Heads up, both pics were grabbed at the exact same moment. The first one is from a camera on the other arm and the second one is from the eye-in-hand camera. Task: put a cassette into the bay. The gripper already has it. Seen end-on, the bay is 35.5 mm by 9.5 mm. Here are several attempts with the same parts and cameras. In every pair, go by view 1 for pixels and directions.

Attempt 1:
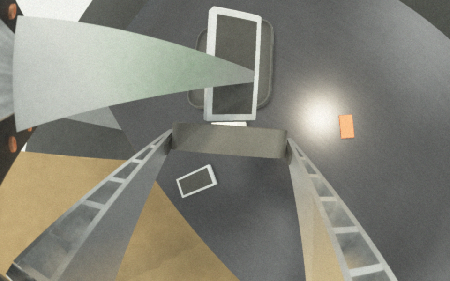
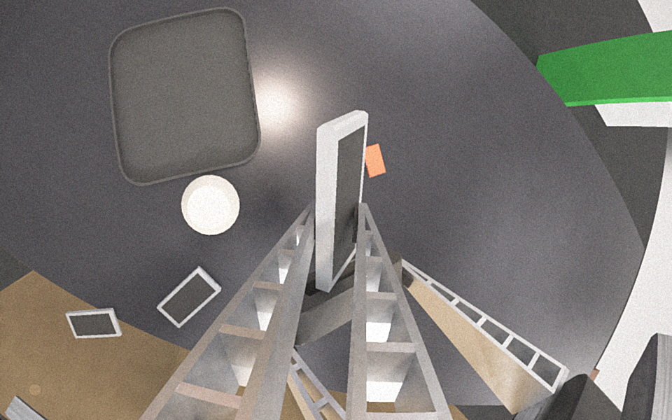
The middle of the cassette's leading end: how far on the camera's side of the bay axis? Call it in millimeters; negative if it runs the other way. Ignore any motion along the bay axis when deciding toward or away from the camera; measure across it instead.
+0.2

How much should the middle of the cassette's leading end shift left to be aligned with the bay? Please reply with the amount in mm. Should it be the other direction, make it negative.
+1.1

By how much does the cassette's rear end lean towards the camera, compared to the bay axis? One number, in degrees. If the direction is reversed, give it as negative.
+12
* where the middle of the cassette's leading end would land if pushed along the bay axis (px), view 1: x=229, y=125
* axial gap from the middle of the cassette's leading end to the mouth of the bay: 2.3 mm

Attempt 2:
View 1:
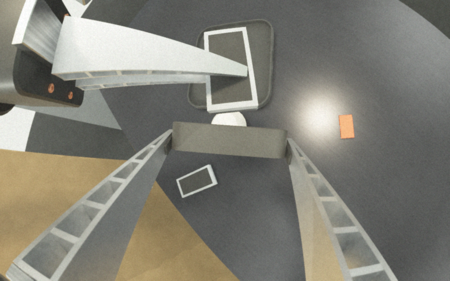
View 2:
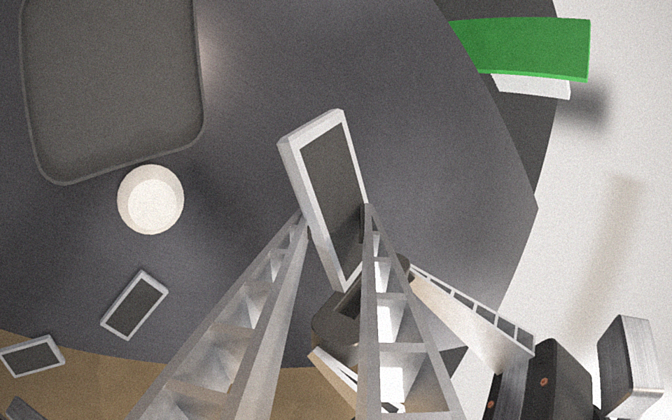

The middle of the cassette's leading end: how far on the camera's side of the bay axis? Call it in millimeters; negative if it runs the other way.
-4.5

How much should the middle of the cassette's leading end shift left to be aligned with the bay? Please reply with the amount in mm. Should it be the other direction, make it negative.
+2.5

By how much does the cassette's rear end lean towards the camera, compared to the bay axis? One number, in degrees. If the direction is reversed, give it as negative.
-16
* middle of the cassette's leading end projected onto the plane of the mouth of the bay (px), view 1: x=232, y=125
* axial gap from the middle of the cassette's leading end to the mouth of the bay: 8.9 mm
